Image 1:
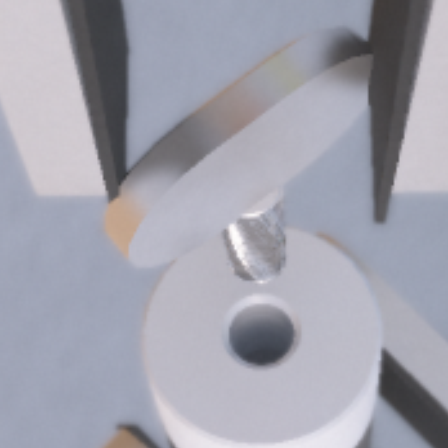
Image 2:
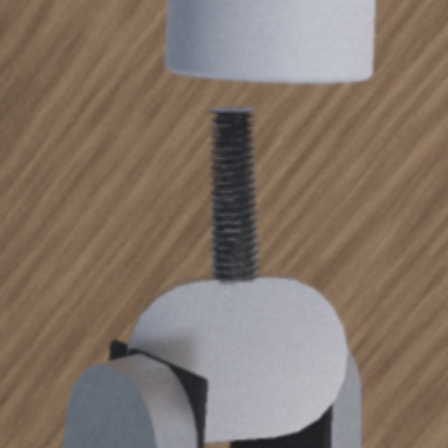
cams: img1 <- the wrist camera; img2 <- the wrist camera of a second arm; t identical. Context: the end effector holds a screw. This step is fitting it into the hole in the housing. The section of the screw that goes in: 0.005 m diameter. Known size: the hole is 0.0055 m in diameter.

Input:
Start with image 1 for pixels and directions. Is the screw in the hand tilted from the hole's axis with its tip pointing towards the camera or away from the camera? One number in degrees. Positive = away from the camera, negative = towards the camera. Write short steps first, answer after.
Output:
If it were straight, the screw would be seen about 23° from end-on
It's seen about 18° from end-on
Its back end leans 23 - 18 = 5° towards the camera, so its tip points away from the camera
=> +5
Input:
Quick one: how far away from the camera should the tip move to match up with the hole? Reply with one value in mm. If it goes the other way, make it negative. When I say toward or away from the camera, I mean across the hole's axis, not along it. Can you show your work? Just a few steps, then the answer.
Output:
Image 1: tip at (256, 256), hole at (261, 331)
Image 2: tip at (232, 107), hole at (268, 73)
Let g be the gap along the axis, d the offset away from image 1's camera, and s the offset to the right in image 1
s ≈ 0.2 mm
In image 1 it looks 6.2 mm out along the axis: 0.34 g + 0.94 d = 6.2
In image 2 it looks 3.6 mm out along the axis: 1.0 g - 0.06 d + 0.05 s = 3.6
Solving: g = 3.9 mm, d = 5.2 mm
=> -5.2
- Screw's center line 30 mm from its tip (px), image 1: (241, 117)
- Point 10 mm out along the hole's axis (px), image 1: (256, 287)
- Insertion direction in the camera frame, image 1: [0.02, 0.37, 0.93]
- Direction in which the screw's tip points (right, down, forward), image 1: [0.02, 0.28, 0.96]
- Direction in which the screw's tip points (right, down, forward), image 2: [-0.02, -1.00, 0.08]
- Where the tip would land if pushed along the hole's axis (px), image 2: (233, 69)
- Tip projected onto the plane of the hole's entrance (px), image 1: (258, 274)
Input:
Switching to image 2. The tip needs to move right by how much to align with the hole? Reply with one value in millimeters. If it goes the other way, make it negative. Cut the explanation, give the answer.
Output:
+3.5
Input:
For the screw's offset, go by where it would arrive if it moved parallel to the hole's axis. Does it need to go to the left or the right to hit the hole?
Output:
right
